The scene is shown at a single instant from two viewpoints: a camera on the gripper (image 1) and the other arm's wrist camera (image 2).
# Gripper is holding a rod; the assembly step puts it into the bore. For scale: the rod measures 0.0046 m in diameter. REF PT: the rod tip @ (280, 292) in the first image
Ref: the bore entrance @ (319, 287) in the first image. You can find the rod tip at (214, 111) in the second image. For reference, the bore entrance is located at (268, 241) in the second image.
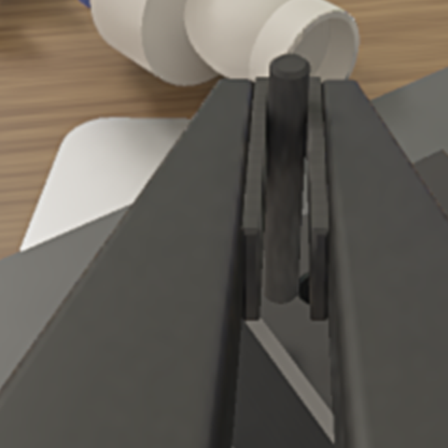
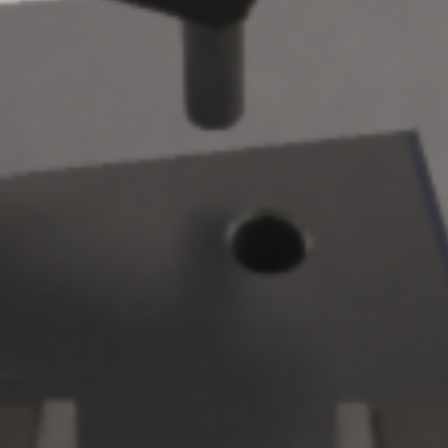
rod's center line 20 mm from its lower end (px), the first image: (285, 176)
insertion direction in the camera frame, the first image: [0.02, 0.85, 0.53]
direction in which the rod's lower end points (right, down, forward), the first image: [-0.05, 0.84, 0.54]
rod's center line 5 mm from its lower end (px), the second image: (213, 70)
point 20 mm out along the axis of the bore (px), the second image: (280, 62)
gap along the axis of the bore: 6.7 mm
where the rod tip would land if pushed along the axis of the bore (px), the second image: (212, 169)
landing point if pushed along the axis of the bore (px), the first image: (282, 327)

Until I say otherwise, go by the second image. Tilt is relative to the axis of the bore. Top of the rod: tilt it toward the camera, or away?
Away

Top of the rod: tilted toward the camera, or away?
Toward

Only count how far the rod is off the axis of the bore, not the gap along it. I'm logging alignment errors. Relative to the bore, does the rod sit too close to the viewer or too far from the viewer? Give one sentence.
It sits too far from the viewer.

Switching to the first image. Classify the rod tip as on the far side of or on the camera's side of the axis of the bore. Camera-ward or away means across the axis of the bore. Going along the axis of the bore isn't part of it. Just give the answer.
camera's side

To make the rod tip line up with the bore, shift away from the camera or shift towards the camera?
away
